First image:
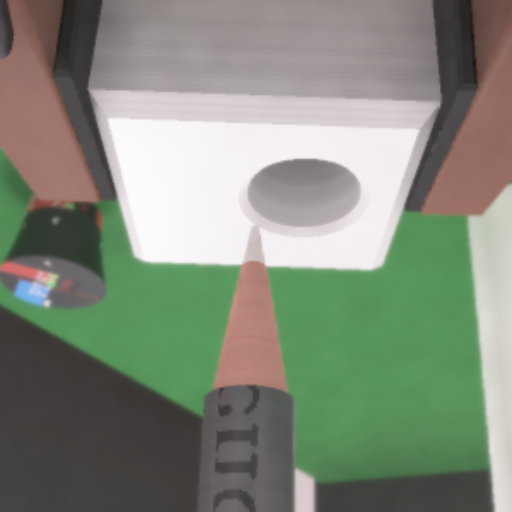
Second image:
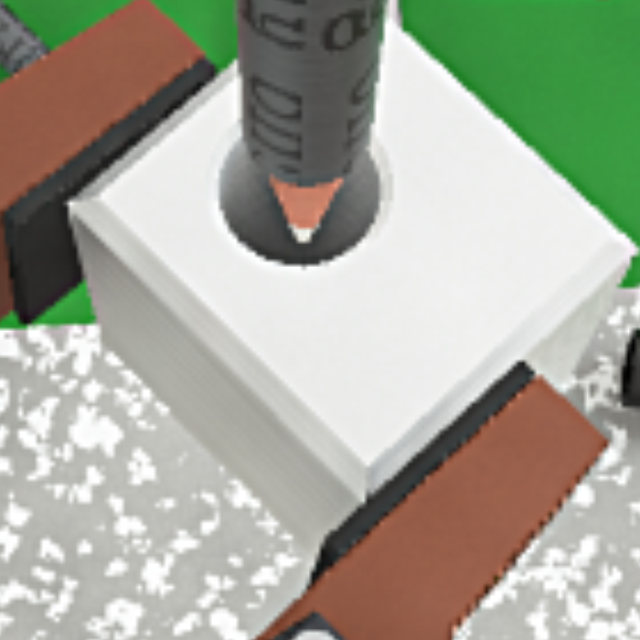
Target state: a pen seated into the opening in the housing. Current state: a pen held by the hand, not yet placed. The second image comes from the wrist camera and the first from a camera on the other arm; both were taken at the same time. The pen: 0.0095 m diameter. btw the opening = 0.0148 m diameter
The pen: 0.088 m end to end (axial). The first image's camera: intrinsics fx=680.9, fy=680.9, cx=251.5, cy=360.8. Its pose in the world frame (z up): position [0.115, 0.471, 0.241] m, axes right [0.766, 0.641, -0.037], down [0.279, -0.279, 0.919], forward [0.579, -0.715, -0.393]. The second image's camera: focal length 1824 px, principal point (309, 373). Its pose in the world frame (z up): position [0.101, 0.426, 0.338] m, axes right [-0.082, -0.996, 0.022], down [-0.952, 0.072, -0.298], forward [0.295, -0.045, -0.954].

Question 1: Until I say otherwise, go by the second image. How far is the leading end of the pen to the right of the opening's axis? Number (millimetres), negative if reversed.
0.6
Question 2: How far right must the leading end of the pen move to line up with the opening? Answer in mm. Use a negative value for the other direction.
-0.6
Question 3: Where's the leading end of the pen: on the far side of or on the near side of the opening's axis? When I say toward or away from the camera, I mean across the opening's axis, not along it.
Near side
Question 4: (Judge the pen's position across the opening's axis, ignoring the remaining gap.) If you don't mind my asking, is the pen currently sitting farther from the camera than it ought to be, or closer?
closer
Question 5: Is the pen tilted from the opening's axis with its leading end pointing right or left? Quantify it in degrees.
1° right
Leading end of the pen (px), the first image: (255, 227)
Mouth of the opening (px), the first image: (303, 201)
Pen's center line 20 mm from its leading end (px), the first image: (250, 388)
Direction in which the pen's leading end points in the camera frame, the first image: [0.03, -0.92, 0.39]
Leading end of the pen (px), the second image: (303, 237)
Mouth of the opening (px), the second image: (299, 185)
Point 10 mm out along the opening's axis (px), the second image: (302, 137)
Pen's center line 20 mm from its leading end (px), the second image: (306, 135)
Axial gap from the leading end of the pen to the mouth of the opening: 8.1 mm
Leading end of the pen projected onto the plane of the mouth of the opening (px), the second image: (301, 272)
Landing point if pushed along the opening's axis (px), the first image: (257, 171)
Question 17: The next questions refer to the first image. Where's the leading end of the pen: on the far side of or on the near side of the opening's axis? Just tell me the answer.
Near side
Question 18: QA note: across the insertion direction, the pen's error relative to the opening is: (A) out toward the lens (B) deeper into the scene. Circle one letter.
A
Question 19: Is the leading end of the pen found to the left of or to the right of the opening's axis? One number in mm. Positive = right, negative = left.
-5.9
